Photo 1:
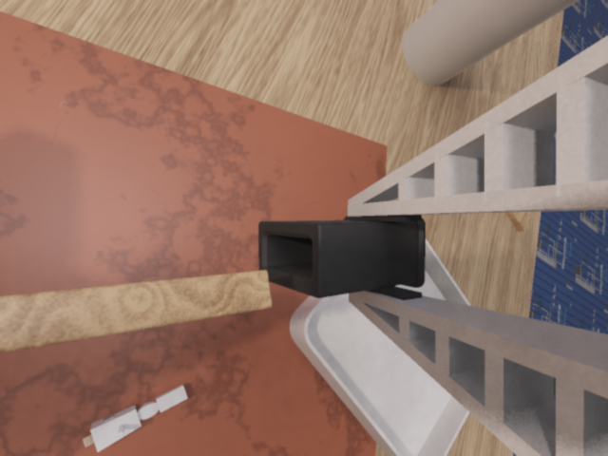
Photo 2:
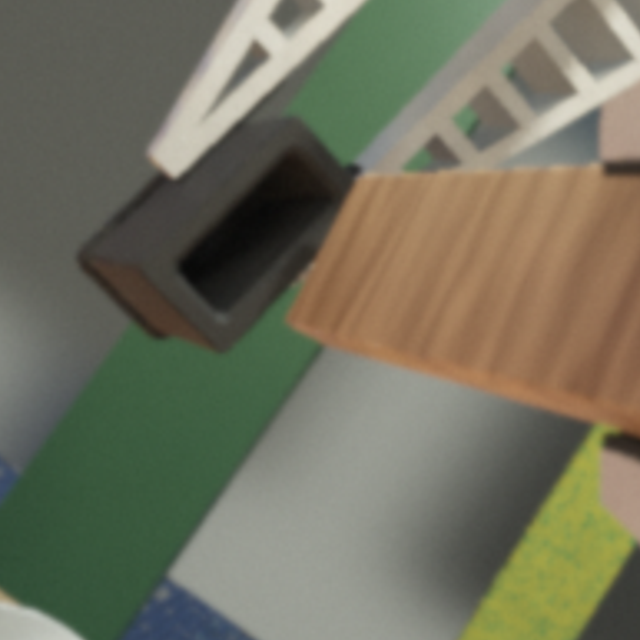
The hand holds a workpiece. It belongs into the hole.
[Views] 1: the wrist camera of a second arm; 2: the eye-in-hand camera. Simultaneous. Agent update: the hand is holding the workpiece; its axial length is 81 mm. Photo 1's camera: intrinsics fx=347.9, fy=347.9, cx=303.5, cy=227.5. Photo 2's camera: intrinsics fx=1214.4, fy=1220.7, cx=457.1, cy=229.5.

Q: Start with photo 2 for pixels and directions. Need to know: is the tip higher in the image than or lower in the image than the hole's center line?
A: lower

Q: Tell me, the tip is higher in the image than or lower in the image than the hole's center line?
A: lower

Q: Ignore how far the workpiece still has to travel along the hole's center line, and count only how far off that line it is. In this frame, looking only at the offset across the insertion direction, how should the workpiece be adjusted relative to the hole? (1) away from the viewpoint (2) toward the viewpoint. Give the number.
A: 2

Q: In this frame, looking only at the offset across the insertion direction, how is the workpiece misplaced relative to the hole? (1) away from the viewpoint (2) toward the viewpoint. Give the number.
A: 1

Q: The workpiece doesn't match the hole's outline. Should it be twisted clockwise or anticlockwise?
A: clockwise

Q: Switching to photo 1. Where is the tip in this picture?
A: (249, 294)

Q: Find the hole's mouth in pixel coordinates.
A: (284, 254)

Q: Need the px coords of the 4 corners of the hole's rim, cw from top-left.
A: (263, 234), (310, 238), (310, 280), (263, 267)

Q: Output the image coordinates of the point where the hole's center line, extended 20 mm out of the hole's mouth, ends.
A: (206, 260)

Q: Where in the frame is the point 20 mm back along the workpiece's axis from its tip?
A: (157, 306)

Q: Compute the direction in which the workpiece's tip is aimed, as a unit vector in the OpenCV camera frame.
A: [0.83, -0.02, 0.55]

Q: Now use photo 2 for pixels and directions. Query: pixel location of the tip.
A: (346, 261)

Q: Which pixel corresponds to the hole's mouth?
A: (260, 232)

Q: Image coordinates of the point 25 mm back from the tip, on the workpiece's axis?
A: (432, 271)

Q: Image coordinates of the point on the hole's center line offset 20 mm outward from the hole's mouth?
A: (314, 236)

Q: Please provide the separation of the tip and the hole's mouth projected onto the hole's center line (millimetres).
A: 11.1

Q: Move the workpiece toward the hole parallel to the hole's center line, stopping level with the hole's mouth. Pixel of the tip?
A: (315, 257)

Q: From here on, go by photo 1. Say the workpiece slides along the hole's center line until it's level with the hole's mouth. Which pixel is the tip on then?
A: (291, 288)
